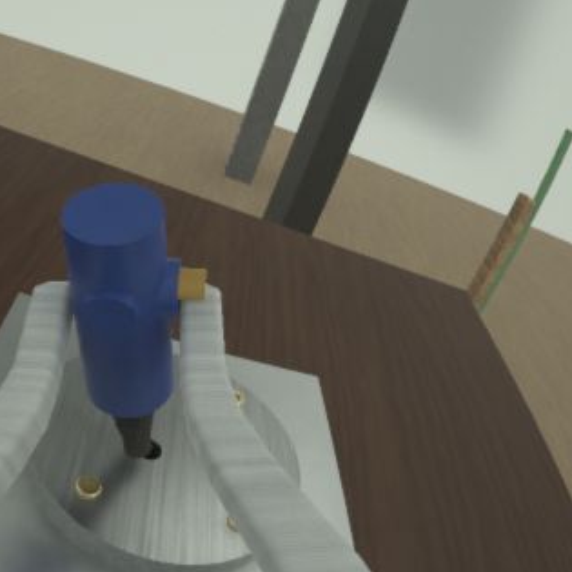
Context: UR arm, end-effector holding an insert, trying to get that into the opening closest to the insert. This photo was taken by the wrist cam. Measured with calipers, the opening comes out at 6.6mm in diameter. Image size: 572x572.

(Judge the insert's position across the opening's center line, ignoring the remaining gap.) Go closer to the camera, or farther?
Farther.
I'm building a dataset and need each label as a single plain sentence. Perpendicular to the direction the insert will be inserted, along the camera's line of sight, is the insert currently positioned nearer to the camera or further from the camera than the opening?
It is positioned nearer to the camera.
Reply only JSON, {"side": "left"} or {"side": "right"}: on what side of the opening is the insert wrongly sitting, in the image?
{"side": "left"}
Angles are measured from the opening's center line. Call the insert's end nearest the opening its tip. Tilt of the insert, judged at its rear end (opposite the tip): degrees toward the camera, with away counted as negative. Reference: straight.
16°
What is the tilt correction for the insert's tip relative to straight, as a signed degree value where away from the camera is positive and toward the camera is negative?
-16°
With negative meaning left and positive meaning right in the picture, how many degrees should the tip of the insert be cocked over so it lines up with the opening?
-14°
